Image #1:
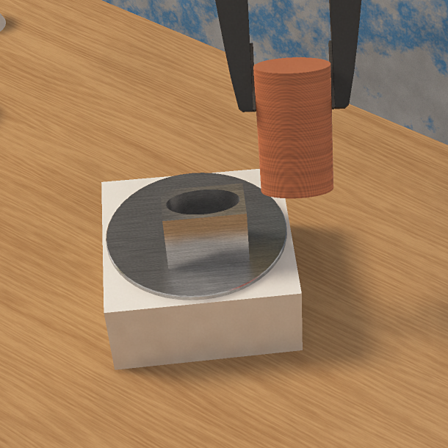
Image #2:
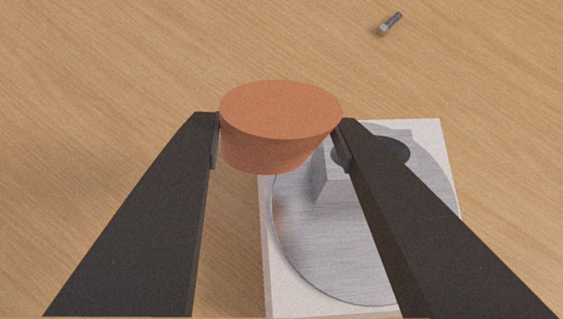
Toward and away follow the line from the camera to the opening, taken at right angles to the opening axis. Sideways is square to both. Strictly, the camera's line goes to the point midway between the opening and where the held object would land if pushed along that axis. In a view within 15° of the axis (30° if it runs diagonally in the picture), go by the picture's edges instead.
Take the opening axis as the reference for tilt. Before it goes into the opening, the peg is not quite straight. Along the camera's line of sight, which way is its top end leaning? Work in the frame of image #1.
Away from the camera
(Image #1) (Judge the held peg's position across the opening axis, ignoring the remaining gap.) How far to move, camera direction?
3 mm toward the camera.
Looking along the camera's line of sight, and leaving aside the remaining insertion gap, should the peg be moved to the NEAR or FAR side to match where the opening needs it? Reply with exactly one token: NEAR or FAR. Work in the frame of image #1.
NEAR
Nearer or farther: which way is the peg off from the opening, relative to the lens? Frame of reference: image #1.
Farther
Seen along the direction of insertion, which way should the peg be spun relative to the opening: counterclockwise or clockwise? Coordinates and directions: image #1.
It should be spun counterclockwise.
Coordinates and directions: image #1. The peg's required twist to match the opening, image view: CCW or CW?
CCW
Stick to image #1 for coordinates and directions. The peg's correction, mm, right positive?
-45 mm
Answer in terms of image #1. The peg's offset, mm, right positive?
45 mm
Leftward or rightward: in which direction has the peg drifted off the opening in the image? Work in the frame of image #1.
Rightward
